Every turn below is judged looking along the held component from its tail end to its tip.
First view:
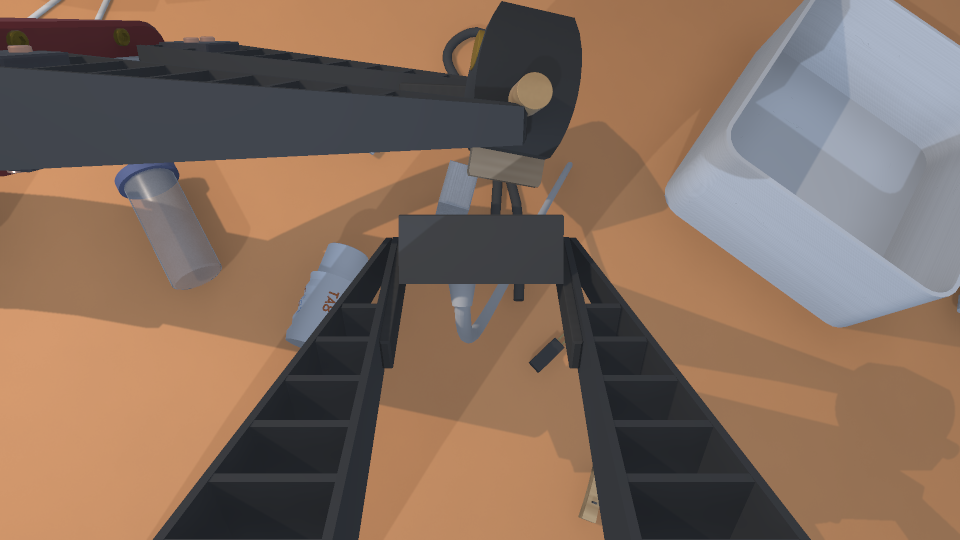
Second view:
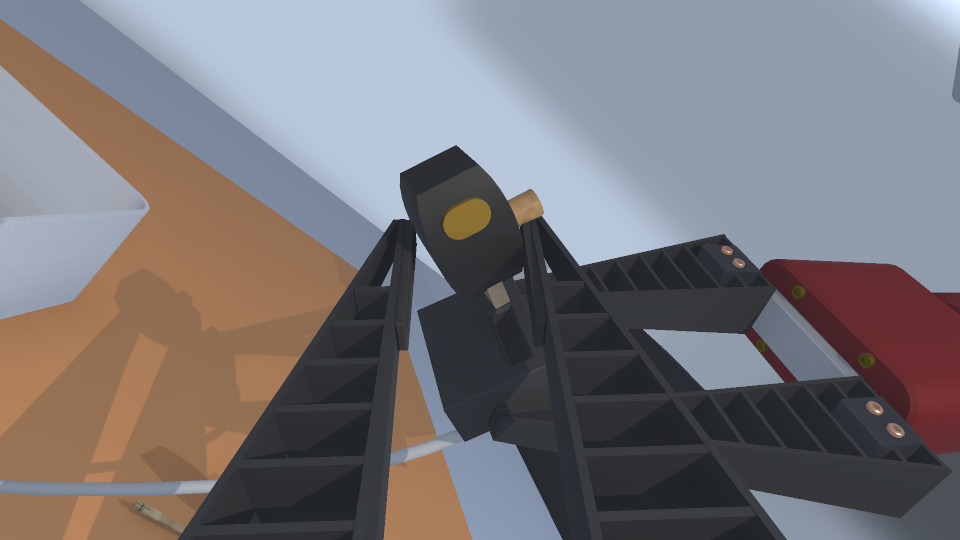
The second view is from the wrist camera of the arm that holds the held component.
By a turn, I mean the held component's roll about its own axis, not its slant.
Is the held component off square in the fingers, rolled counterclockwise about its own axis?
Yes
